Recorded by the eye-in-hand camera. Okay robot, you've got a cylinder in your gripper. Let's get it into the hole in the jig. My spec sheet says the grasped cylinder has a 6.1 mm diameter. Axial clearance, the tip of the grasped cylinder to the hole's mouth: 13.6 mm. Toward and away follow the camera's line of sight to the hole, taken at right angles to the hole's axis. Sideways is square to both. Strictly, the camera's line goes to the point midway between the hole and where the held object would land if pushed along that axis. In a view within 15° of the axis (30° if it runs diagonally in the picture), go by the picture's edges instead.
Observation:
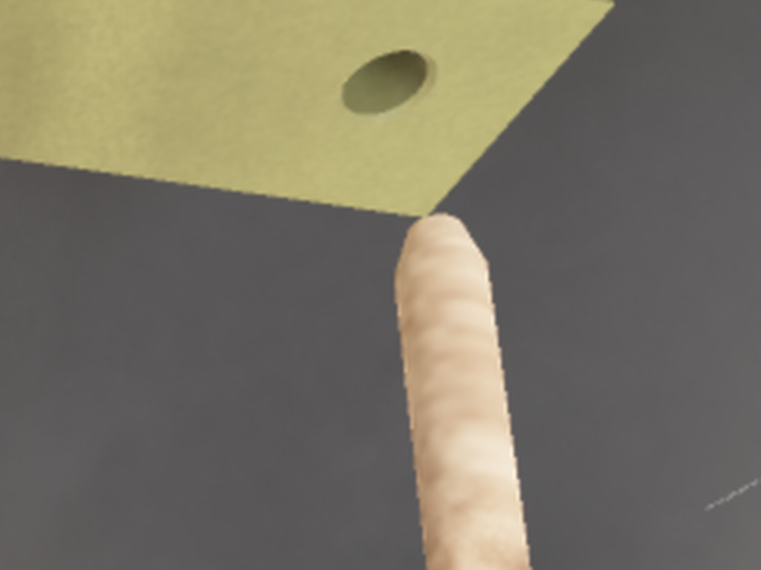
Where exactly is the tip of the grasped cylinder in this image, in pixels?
(435, 232)
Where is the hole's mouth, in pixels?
(387, 88)
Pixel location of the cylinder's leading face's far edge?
(441, 247)
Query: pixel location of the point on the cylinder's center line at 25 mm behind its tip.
(474, 540)
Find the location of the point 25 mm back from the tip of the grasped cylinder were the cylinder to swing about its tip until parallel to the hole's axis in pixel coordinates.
(571, 530)
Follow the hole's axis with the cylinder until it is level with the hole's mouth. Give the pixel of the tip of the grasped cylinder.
(371, 91)
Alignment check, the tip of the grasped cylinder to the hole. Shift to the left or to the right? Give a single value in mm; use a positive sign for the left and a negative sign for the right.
-1
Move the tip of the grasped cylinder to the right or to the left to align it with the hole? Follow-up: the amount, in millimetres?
right, 1 mm
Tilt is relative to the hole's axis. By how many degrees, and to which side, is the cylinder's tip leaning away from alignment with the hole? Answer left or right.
13 degrees, right
